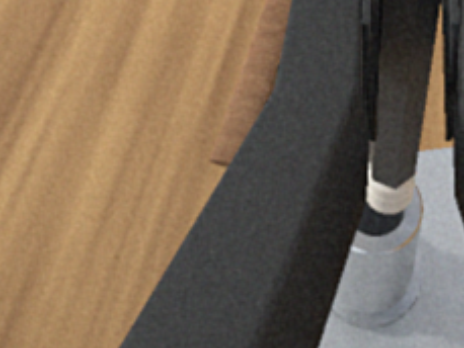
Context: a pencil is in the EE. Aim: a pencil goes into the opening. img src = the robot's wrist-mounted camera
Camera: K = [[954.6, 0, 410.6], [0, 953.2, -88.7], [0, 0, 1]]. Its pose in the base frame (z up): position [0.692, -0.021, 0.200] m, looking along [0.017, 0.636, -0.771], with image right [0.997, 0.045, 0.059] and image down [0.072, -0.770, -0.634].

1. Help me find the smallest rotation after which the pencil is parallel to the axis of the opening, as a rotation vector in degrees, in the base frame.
[0, 0, 0]
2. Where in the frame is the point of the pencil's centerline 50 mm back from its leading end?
(406, 24)
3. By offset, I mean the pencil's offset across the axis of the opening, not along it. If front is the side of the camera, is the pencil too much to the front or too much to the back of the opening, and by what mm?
Too much to the back, 1.9 mm.
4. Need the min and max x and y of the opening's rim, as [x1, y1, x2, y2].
[345, 178, 405, 236]
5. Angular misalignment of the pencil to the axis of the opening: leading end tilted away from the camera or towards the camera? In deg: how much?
Away, 0.1 degrees
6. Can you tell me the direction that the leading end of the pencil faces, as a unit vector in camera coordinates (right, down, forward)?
[-0.06, 0.63, 0.77]
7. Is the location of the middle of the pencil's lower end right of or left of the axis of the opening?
Right
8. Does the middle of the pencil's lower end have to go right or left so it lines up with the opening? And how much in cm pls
Left, 0.19 cm
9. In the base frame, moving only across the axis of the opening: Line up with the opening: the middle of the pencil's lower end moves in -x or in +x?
-x
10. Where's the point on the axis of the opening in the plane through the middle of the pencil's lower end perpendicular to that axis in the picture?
(376, 203)
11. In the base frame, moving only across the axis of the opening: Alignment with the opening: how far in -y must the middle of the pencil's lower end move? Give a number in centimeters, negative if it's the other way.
+0.19
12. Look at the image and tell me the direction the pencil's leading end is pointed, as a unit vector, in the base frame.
[0.00, 0.00, -1.00]
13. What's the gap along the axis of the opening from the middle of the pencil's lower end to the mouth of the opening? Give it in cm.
0.14 cm
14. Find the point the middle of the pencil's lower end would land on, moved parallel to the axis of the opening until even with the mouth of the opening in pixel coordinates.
(388, 196)
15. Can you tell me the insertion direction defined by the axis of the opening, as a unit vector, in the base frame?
[0.00, 0.00, -1.00]
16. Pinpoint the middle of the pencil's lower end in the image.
(388, 193)
